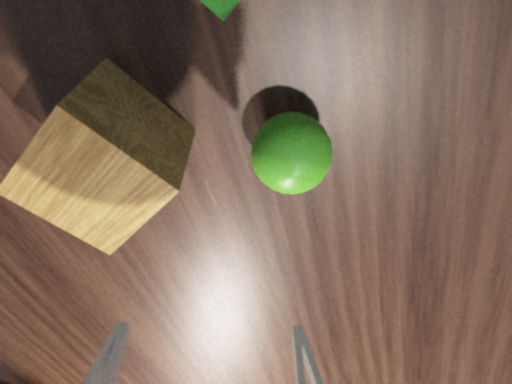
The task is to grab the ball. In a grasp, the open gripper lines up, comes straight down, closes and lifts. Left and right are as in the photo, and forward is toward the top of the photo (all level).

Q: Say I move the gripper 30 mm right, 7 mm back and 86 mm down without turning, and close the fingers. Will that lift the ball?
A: No.

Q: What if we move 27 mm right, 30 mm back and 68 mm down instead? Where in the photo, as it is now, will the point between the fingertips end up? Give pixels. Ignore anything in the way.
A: [277, 244]

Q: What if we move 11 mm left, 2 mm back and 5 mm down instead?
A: [181, 319]

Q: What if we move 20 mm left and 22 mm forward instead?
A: [139, 287]

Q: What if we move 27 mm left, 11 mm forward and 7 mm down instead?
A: [127, 289]

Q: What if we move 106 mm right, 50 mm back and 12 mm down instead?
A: [462, 366]

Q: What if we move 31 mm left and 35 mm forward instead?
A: [87, 255]

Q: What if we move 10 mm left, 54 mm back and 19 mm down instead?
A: [202, 357]
